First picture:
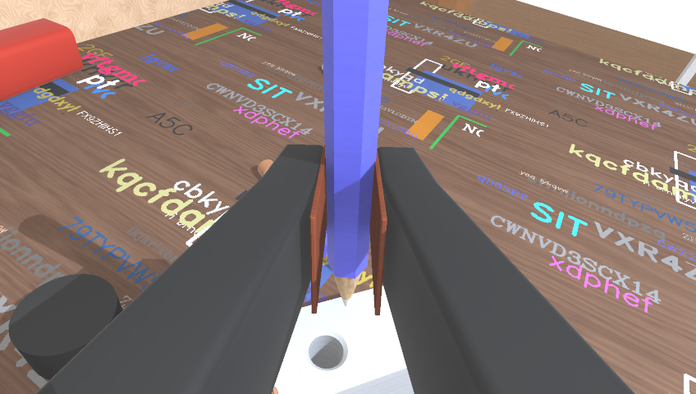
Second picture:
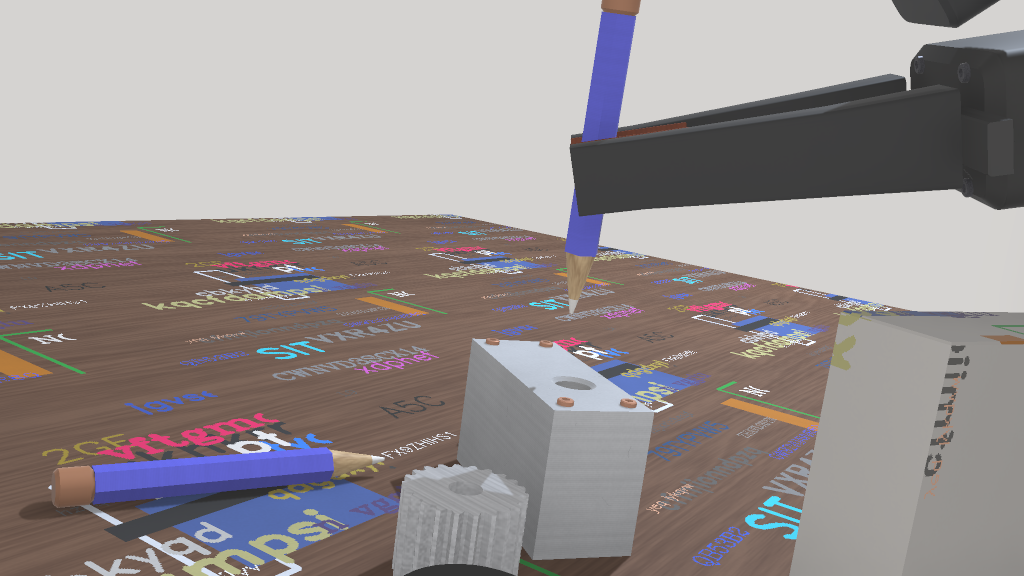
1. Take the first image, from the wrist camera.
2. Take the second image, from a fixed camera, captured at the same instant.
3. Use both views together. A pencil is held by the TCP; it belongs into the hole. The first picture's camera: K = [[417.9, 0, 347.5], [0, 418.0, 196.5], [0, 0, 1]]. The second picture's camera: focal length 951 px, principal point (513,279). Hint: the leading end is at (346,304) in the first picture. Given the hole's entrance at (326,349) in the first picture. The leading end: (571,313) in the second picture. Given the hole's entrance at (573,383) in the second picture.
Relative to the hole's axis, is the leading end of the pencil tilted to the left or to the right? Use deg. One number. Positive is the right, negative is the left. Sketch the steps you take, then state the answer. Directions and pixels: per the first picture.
Leading end at (346,304)
50 mm back along its center line: (349,172)
If it were straight, that would be at (377,172)
The difference has a component of 27.3 px to the left
At about 4.7 px/mm, that's 27.3 / 4.7 = 5.8 mm
Its rear end leans asin(5.8 / 50) = 7° that way, so its leading end points to the right
Answer: +7

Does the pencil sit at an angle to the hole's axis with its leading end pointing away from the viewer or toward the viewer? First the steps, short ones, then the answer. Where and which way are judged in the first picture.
Leading end at (346,304)
50 mm back along its center line: (349,172)
If it were straight, that would be at (377,172)
The difference has a component of 4.0 px toward the viewer
At about 2.9 px/mm, that's 4.0 / 2.9 = 1.4 mm
Its rear end leans asin(1.4 / 50) = 2° that way, so its leading end points away from the viewer
Answer: away

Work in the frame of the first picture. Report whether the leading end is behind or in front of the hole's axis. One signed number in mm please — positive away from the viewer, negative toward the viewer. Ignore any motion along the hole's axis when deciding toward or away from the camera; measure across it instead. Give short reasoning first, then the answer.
The first picture: leading end at (346,304), hole at (326,349)
The second picture: leading end at (571,313), hole at (573,383)
Let g be the gap along the axis, d the offset away from the first picture's camera, and s the offset to the right in the first picture
s ≈ 2.8 mm
In the first picture it looks 13.2 mm out along the axis: 0.47 g + 0.88 d - 0.02 s = 13.2
In the second picture it looks 20.5 mm out along the axis: 0.96 g + 0.03 d + 0.26 s = 20.5
Solving: g = 20.5 mm, d = 4.1 mm
Answer: +4.1
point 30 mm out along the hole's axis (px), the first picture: (338,295)
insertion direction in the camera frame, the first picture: [-0.14, 0.73, 0.67]
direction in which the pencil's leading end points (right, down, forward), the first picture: [-0.02, 0.74, 0.68]
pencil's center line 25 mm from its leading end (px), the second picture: (584,233)
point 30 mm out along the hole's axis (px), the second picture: (588,285)
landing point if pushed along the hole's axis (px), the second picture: (561,378)
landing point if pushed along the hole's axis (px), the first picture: (337,339)
